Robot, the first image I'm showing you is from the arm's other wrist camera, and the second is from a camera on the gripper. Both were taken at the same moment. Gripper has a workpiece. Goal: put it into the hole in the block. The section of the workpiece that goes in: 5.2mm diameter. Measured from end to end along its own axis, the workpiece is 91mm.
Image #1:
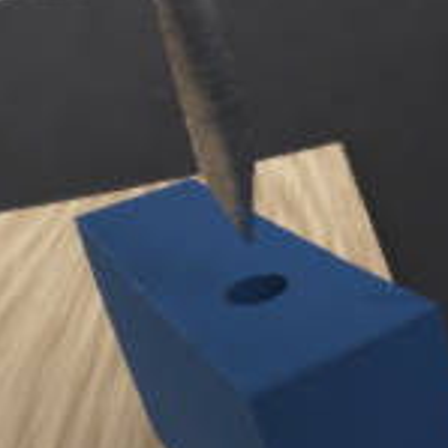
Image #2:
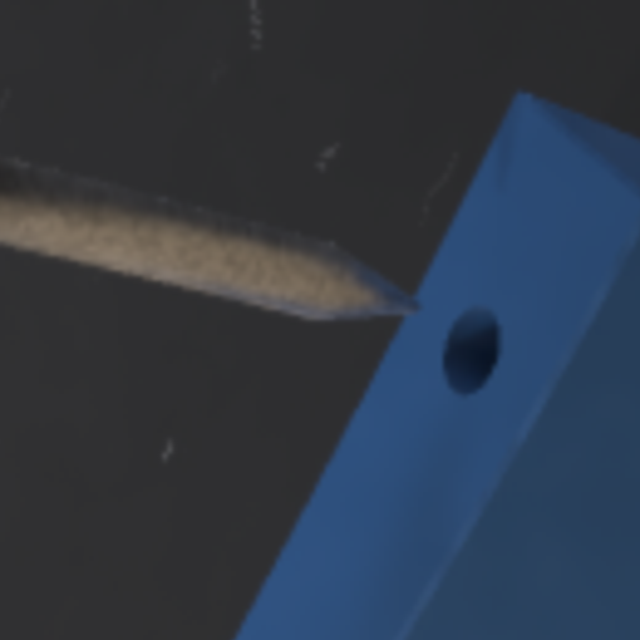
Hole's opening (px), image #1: [256, 289]
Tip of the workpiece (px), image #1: [249, 241]
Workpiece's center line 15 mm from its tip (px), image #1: [207, 93]
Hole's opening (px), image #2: [471, 350]
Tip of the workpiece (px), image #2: [417, 307]
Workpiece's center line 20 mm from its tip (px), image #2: [159, 239]
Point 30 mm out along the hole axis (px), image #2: [88, 252]
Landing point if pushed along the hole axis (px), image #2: [482, 326]
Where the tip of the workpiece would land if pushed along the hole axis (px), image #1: [266, 294]

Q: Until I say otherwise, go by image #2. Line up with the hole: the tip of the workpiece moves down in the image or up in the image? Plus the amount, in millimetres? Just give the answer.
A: 1.9 mm down

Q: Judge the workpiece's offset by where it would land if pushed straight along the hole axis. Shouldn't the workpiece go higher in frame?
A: No

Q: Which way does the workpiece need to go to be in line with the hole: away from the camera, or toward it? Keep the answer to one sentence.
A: It needs to go away from the camera.
